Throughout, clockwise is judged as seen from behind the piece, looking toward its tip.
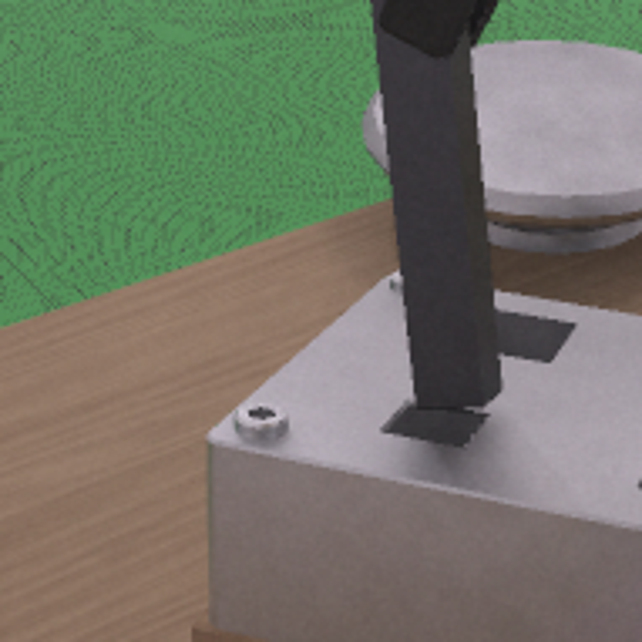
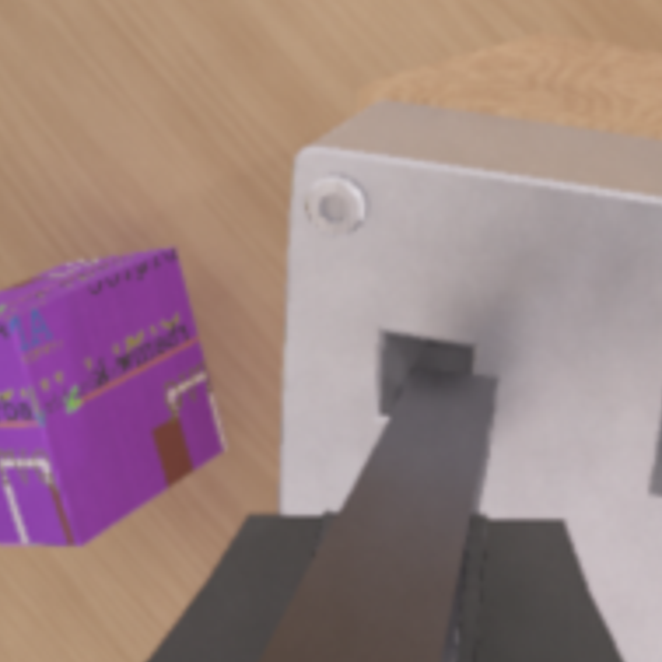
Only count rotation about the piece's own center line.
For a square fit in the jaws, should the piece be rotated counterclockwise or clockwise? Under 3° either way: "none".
Counterclockwise
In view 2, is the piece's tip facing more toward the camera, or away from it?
Away
